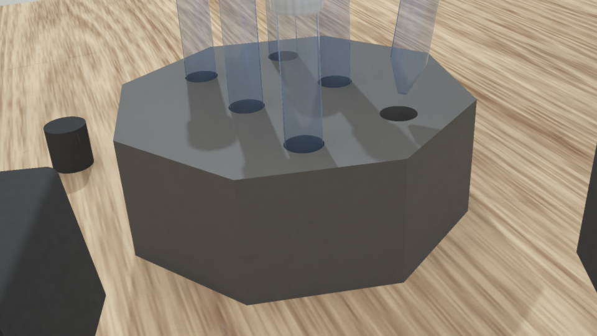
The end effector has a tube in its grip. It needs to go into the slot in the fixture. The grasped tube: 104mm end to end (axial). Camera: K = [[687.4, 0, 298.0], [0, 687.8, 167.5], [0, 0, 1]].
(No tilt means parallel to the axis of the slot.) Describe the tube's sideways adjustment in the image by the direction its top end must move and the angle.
Left, 9°
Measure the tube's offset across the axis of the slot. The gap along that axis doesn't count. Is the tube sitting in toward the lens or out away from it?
in
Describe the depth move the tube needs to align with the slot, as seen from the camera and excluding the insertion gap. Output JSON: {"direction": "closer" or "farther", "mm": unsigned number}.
{"direction": "farther", "mm": 2.3}
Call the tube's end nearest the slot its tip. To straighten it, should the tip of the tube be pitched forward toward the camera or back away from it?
The tip should be pitched back away from the camera.
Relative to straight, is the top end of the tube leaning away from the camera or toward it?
It leans 13 degrees away from the camera.
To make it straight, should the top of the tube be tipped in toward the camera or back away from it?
It should be tipped 13 degrees in toward the camera.
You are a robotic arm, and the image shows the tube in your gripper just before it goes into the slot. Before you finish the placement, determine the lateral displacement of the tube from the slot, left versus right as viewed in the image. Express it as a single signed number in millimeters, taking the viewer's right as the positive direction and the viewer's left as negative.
+1.1 mm
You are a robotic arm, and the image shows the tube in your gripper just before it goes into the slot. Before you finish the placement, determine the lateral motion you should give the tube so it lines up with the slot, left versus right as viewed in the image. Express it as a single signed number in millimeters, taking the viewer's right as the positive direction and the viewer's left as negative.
-1.1 mm
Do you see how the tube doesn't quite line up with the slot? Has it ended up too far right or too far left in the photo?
It's ended up too far right.
